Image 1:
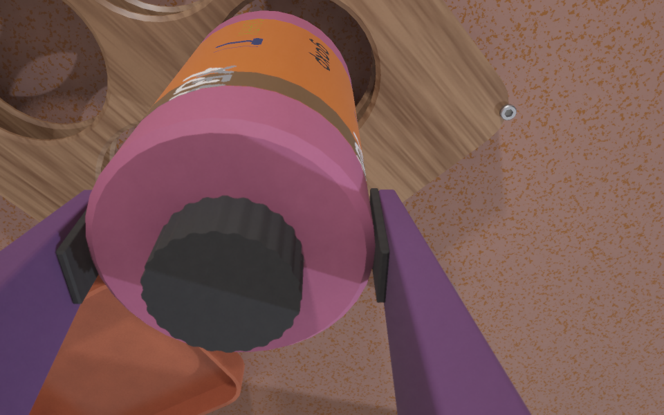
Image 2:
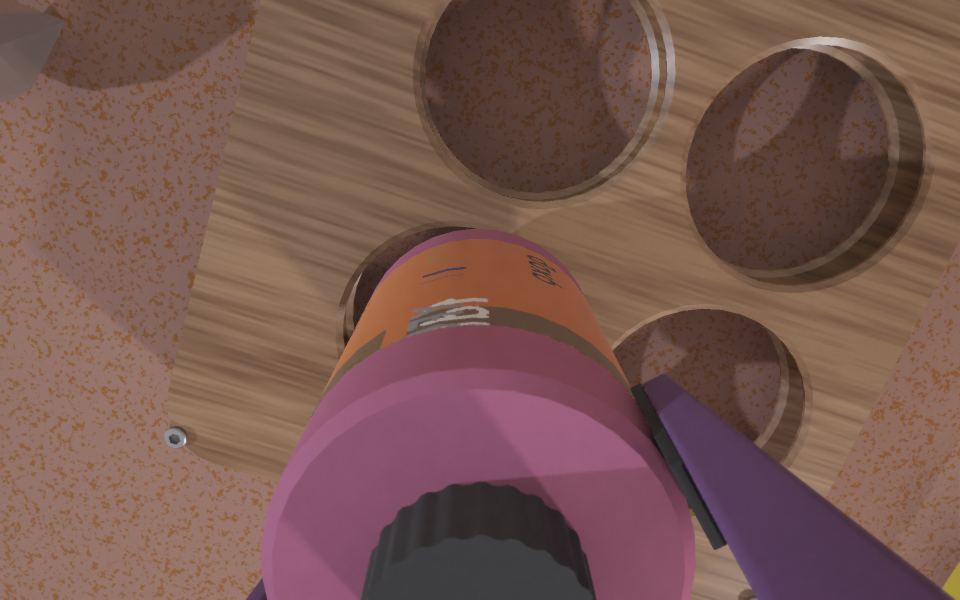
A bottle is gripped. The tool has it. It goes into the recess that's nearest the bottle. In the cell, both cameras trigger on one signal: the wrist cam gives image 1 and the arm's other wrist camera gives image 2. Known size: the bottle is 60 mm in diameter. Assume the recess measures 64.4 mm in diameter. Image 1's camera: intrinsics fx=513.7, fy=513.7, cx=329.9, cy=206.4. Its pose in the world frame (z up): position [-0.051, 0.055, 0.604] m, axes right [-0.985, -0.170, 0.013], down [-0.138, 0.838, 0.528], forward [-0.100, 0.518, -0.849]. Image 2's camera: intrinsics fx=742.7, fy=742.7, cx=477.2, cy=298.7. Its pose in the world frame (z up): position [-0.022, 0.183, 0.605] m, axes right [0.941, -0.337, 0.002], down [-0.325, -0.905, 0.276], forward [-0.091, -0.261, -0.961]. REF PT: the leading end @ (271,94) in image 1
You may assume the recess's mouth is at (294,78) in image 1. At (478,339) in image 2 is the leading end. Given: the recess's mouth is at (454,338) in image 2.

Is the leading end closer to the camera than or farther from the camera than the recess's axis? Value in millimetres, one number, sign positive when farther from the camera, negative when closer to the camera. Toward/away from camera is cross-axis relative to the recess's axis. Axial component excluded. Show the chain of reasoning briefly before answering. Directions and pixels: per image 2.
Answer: Image 2: leading end at (478,339), recess at (454,338)
Image 1: leading end at (271,94), recess at (294,78)
Let g be the gap along the axis, d the offset away from image 2's camera, and s the offset to the right in image 2
s ≈ 6.4 mm
In image 2 it looks -0.2 mm out along the axis: 0.33 g + 0.94 d - 0.04 s = -0.2
In image 1 it looks 7.1 mm out along the axis: 0.31 g - 0.88 d - 0.35 s = 7.1
Solving: g = 15.2 mm, d = -5.3 mm
Final answer: -5.3
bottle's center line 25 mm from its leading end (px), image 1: (264,120)
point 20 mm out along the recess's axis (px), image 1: (292,96)
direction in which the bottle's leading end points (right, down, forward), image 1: [-0.02, -0.53, 0.85]
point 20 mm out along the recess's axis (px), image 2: (452,363)
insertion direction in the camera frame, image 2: [0.00, -0.28, 0.96]
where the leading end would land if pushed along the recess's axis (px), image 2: (477,322)
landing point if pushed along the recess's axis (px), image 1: (274,81)
